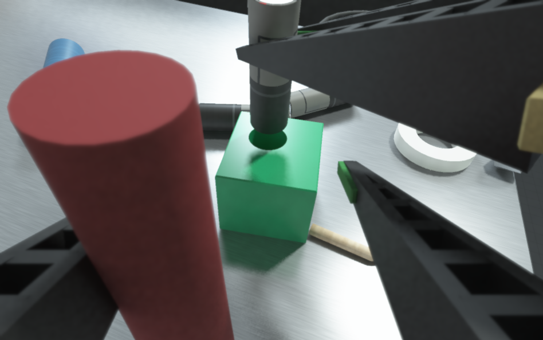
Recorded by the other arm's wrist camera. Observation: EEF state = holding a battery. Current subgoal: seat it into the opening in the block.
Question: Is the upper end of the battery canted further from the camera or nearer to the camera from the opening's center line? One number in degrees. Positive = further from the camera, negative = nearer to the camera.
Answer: -9
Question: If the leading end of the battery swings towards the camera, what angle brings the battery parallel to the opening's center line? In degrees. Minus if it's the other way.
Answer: 9
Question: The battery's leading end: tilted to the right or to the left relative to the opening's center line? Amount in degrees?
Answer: 1° right
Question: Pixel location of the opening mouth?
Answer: [267, 137]
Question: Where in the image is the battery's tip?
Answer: [268, 120]
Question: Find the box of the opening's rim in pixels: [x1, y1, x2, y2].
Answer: [248, 125, 287, 150]
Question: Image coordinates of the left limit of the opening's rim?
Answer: [248, 136]
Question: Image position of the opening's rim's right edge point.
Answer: [287, 138]
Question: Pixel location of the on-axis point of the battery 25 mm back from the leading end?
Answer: [270, 84]
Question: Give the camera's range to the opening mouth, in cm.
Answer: 19.7 cm
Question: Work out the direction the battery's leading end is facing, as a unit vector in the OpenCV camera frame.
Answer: [-0.05, 0.58, 0.81]
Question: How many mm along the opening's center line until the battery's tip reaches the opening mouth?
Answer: 11.8 mm
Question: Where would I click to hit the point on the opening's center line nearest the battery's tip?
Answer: [268, 120]
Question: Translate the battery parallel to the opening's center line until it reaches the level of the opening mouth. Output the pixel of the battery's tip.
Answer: [267, 137]
